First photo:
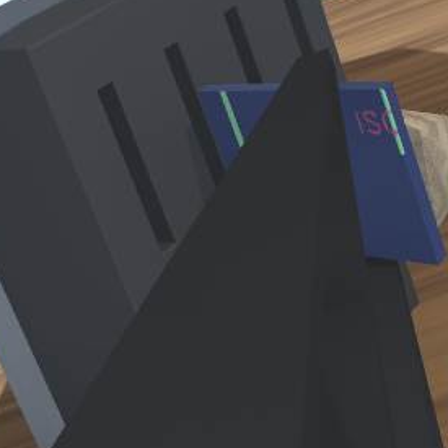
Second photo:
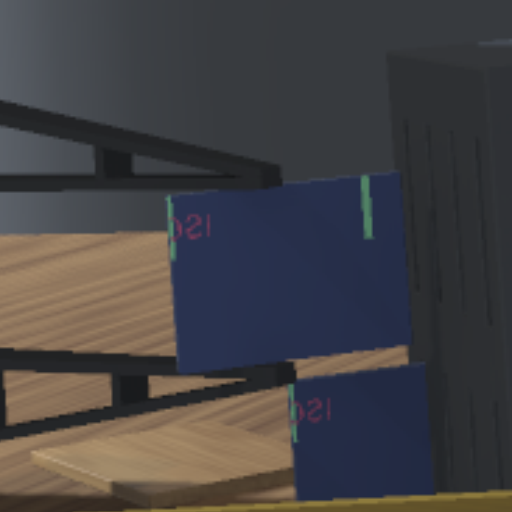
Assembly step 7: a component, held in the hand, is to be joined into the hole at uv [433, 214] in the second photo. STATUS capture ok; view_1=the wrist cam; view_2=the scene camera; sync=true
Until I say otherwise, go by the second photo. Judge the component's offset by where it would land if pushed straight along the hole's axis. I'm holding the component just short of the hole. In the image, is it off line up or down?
down
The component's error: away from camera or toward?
Away from the camera.
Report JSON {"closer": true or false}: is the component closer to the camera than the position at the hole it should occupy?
{"closer": false}
